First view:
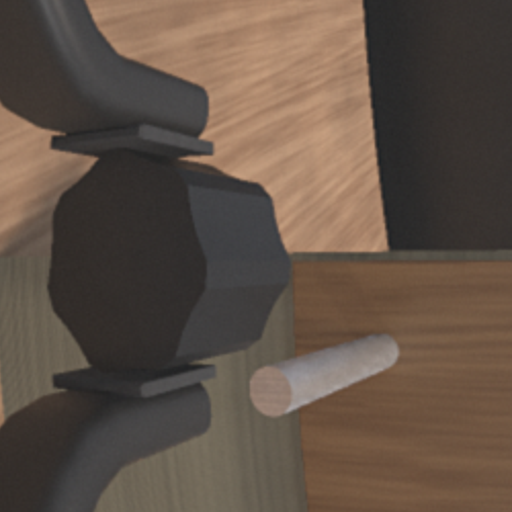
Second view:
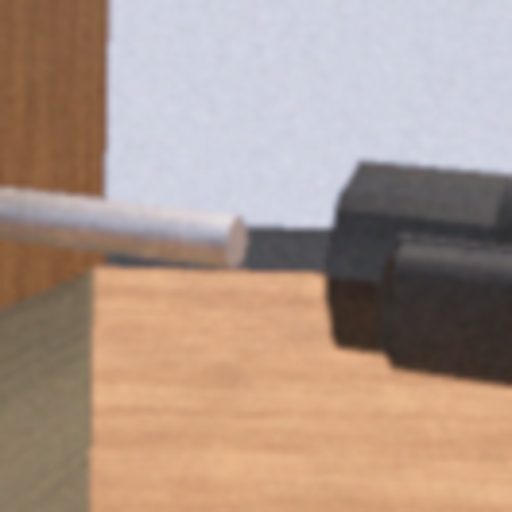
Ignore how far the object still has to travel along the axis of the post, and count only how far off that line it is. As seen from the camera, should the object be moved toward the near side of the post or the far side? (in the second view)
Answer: far
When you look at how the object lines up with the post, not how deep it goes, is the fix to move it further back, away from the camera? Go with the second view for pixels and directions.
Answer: Yes
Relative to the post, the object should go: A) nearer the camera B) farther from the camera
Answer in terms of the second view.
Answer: B
